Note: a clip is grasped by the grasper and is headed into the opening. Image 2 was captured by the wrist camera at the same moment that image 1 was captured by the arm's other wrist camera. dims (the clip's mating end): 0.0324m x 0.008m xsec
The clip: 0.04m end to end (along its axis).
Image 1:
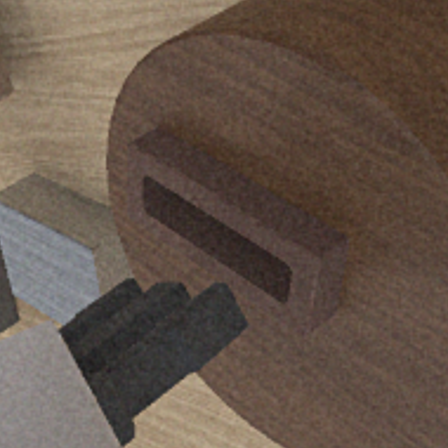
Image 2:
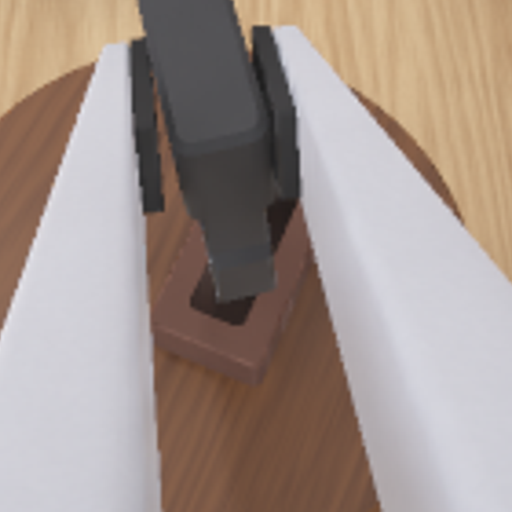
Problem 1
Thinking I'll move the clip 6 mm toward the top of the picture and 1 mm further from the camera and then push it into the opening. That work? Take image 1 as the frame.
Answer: Not yet. Swing the clip's back end 4° toward the top of the picture and 5° nearer to the camera, pivoting on its leading end. Twist it 35° clockwise, as seen from its back end. Then make that move, and push it straight in.

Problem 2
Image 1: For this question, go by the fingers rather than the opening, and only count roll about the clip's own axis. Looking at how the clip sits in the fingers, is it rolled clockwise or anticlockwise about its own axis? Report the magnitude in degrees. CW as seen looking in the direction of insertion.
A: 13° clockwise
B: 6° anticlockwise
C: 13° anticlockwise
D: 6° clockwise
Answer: B

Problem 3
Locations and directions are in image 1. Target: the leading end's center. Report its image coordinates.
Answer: (183, 300)

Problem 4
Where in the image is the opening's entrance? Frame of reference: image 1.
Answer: (212, 236)

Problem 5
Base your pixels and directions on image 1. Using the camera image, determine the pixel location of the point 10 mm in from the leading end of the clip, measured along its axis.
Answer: (137, 336)

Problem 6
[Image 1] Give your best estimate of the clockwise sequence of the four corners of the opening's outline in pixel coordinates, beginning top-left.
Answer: (143, 172), (292, 267), (287, 306), (142, 211)

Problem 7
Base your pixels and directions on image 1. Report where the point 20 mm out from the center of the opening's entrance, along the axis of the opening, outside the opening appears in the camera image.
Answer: (121, 295)

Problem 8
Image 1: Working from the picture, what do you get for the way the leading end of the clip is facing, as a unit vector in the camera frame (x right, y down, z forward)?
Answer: [0.78, -0.56, 0.28]

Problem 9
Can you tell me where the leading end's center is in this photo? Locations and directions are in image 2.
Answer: (224, 203)

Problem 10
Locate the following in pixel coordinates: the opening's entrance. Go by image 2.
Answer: (258, 221)

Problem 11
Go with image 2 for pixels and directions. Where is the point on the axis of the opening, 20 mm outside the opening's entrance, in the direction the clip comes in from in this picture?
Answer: (261, 148)

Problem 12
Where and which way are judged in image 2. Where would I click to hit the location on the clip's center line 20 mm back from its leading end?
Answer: (208, 118)

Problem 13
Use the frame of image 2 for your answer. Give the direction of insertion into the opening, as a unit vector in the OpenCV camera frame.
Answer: [0.05, 0.63, 0.77]

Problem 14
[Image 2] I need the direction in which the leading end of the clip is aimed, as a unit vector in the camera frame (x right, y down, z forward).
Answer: [0.15, 0.66, 0.73]

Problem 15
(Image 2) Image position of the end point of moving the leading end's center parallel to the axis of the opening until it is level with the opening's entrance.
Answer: (224, 243)

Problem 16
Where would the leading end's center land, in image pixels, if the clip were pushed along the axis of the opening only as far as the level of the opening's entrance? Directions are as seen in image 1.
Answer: (234, 266)
